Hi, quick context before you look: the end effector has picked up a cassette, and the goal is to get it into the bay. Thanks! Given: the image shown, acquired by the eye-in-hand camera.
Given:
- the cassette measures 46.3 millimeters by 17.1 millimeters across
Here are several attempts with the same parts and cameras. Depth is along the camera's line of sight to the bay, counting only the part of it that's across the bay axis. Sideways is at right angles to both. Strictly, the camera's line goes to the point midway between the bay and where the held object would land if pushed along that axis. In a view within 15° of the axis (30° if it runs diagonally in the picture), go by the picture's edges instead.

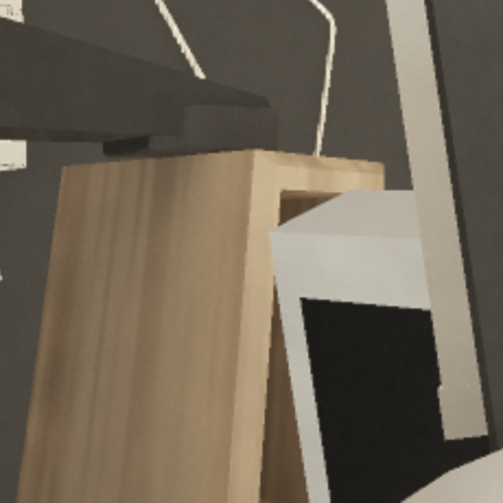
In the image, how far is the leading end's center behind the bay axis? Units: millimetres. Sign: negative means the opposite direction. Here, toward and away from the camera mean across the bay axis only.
-10.9
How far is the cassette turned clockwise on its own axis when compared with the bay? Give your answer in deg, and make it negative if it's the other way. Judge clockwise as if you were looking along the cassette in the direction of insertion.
-20.7
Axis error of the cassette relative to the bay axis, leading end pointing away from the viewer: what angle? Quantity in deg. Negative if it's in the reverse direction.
-4.1

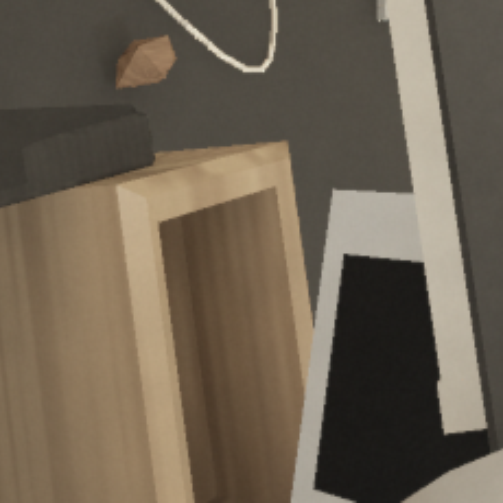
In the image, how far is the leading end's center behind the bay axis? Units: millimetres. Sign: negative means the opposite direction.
7.9
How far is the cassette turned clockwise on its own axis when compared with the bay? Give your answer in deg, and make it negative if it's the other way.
18.0

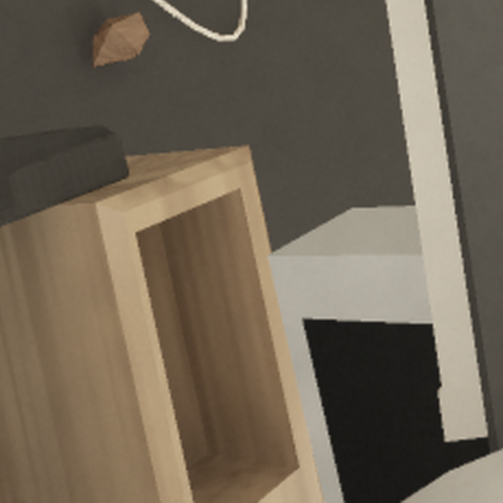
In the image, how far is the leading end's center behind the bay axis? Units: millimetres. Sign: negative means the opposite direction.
-3.7
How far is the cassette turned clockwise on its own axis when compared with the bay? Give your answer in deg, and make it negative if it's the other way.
-1.3
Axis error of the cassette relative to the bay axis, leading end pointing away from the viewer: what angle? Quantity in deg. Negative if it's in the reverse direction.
0.0

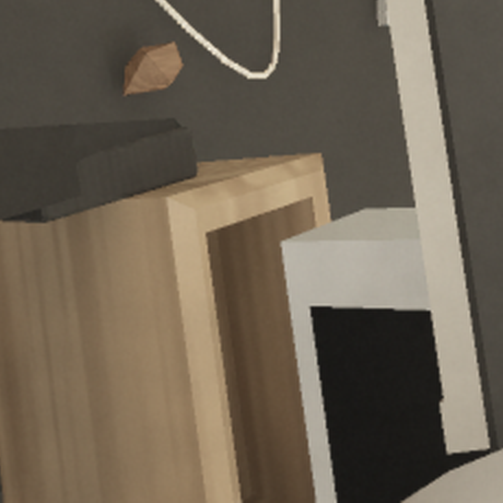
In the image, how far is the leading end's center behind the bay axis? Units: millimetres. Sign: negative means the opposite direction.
0.0
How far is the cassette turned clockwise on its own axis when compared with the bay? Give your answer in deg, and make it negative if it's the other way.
0.0
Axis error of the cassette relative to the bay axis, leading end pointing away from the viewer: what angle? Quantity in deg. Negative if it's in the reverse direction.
0.0

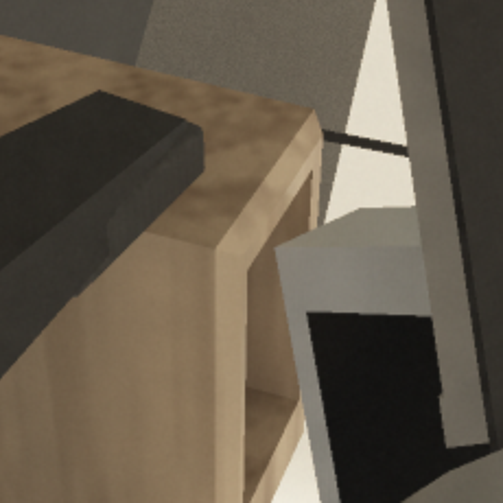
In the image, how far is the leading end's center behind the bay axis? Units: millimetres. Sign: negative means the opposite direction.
-2.3
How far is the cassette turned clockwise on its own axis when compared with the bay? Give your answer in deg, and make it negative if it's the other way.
19.6
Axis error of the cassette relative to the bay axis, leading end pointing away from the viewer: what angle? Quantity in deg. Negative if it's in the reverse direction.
32.4

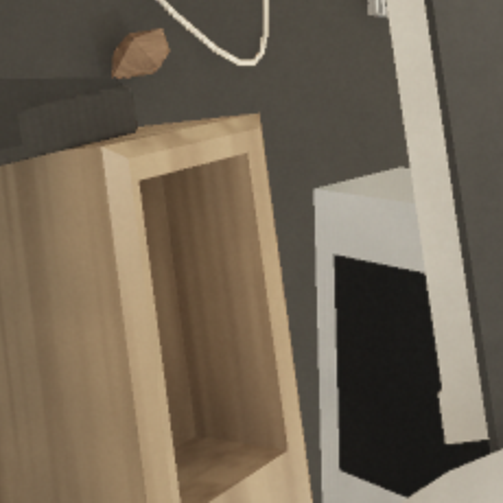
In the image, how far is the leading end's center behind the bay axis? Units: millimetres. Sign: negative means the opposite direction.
3.9
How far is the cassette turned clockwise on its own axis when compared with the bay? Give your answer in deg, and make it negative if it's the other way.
2.4
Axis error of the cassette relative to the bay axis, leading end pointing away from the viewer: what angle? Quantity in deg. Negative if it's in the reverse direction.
2.0

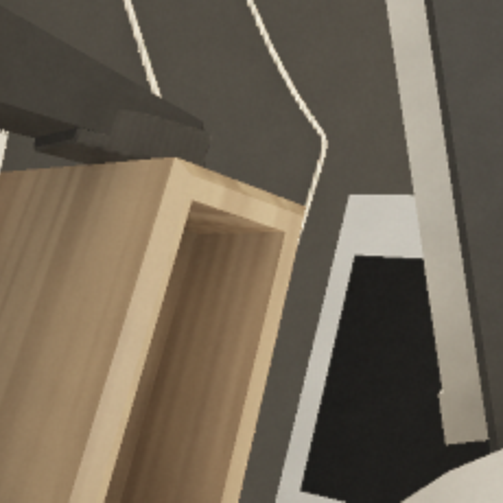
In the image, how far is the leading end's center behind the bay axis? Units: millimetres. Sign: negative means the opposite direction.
2.9
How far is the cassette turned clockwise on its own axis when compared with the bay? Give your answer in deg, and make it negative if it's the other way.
-0.1
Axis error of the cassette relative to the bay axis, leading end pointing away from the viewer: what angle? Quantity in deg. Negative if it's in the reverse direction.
0.1

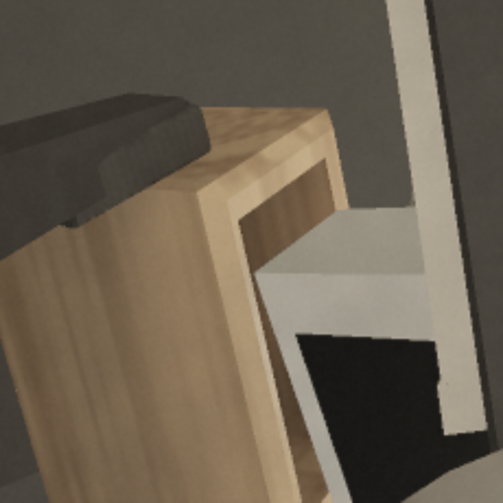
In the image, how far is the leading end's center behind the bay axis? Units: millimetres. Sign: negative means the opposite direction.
-6.5
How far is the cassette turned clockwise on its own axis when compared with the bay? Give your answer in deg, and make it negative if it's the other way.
-0.5
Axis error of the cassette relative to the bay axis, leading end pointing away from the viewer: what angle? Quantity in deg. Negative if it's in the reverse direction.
8.7
